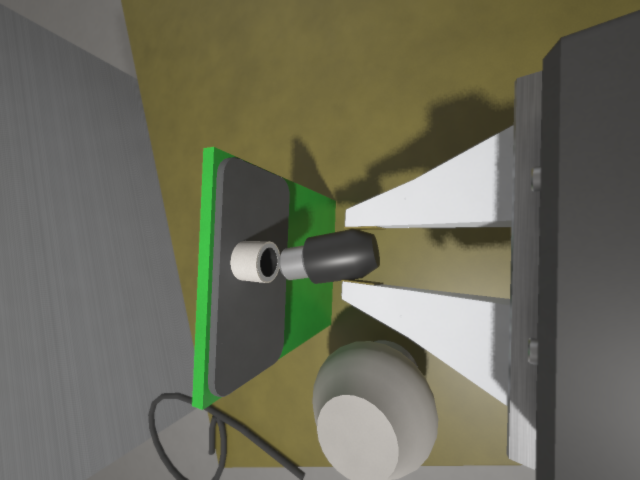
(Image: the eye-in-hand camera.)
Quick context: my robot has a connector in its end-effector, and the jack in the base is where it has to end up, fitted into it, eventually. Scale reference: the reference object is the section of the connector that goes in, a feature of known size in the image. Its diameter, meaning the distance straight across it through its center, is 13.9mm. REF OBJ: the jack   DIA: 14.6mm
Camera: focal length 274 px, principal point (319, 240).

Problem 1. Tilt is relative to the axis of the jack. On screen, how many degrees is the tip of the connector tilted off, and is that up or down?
11.7°, down
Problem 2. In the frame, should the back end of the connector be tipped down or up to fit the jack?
down
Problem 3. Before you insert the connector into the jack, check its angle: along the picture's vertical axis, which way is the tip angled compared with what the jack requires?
Down
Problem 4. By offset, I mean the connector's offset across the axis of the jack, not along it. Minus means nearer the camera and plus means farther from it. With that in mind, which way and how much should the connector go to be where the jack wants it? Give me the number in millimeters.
+8.7 mm
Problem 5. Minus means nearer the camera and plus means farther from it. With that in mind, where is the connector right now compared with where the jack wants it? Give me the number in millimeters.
-8.7 mm
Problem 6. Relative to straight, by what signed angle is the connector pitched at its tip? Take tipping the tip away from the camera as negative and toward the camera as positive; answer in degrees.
+2.1°
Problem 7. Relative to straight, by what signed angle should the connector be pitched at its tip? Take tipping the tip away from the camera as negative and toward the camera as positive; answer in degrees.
-2.1°
